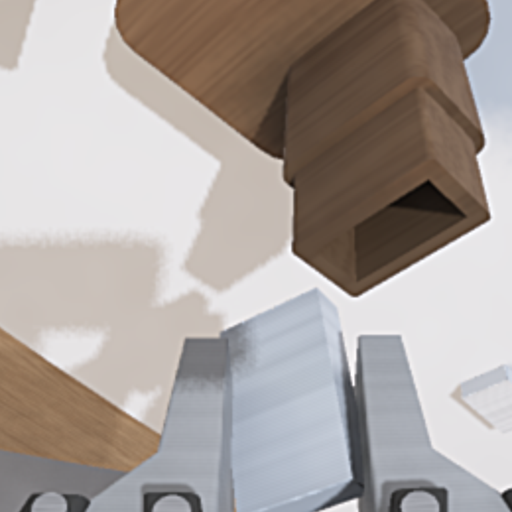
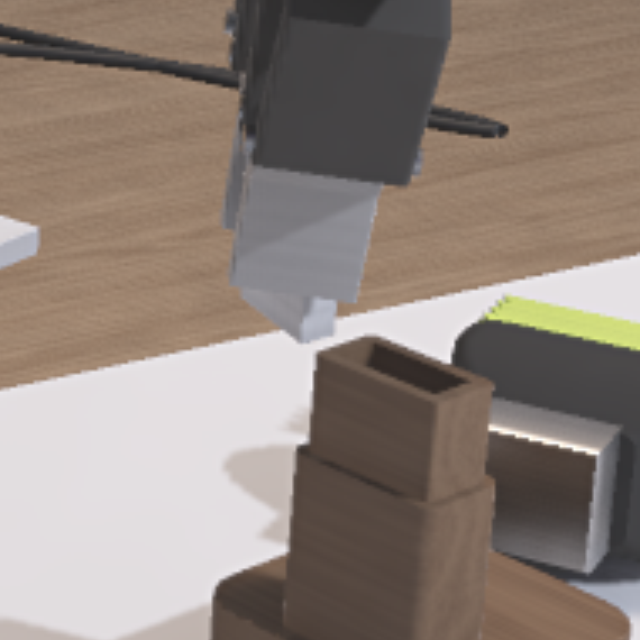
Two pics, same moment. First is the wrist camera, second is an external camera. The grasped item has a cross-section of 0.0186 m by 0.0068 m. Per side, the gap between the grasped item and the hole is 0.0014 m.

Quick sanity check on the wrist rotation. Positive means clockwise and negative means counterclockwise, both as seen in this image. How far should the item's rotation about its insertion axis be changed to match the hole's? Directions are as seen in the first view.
-13°
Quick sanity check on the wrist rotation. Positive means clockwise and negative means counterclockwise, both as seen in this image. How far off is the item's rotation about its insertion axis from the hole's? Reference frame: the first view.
13°
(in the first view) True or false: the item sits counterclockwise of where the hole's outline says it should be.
False.
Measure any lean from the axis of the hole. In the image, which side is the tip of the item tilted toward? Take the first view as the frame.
Left
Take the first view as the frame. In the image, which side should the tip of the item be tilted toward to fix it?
Right
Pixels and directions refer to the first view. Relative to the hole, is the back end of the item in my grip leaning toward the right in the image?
Yes
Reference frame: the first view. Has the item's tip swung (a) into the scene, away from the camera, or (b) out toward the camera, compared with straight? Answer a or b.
b
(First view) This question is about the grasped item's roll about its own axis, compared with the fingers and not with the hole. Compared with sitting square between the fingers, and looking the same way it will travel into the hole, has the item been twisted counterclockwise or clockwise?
counterclockwise
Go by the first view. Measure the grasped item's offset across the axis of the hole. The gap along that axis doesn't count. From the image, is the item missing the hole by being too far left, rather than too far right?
Yes
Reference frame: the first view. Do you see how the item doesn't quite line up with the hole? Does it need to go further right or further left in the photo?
It needs to go further right.
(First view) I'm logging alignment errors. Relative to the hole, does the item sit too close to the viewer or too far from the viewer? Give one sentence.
It sits too far from the viewer.
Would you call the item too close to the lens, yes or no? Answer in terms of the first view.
No
